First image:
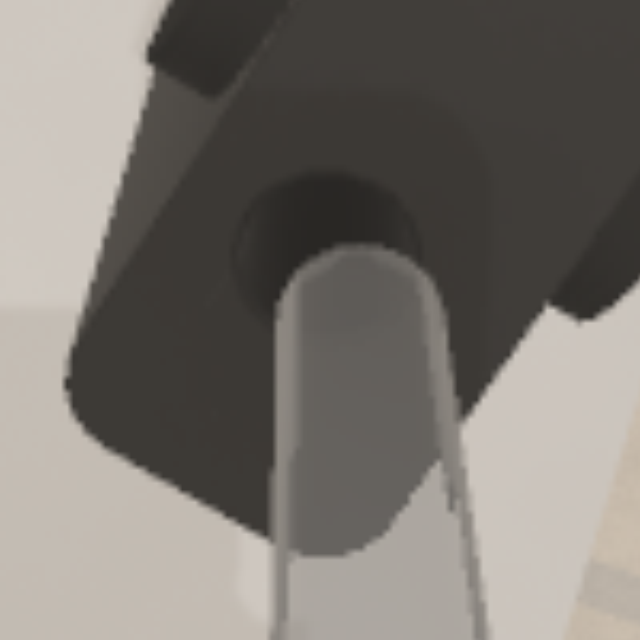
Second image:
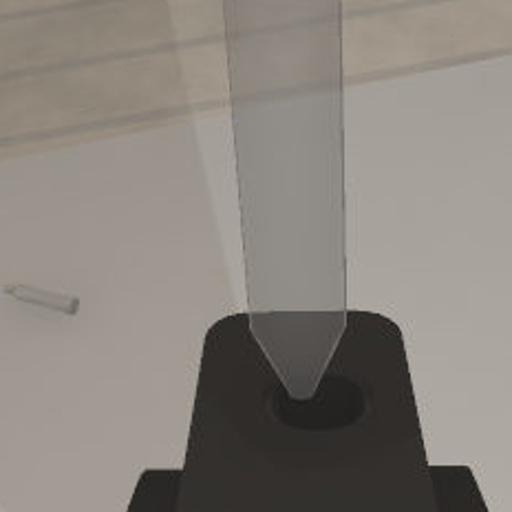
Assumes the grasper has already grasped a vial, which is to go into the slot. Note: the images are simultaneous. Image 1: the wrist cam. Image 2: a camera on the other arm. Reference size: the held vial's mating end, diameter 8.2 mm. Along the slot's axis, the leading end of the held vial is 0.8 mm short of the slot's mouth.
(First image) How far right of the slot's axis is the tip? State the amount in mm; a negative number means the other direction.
1.6
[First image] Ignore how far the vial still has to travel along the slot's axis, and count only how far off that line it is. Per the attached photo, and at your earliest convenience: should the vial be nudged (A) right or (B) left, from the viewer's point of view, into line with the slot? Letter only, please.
B
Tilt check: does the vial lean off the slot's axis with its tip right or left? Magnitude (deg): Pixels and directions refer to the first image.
2.0° left
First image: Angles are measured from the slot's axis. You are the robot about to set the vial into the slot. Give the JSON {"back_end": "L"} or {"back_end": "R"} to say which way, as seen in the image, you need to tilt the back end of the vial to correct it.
{"back_end": "L"}
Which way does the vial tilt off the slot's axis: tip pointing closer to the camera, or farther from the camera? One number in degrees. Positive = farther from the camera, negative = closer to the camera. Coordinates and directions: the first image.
0.4
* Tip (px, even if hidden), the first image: (357, 269)
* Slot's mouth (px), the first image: (326, 259)
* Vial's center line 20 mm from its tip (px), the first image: (367, 430)
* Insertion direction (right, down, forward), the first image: [0.00, -0.35, 0.94]
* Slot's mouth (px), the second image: (318, 396)
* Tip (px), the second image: (301, 392)
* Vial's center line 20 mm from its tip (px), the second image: (291, 180)
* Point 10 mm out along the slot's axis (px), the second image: (317, 297)
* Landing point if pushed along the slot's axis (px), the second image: (301, 400)
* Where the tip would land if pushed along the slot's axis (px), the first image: (357, 264)
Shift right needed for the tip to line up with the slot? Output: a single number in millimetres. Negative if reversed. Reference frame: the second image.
1.5
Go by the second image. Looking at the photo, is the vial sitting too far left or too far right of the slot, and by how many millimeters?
Too far left, 1.5 mm
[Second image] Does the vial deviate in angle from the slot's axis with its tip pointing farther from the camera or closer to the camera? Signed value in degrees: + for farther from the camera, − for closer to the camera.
1.4
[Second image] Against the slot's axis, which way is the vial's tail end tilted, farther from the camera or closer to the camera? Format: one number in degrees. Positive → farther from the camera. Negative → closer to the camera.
-1.4
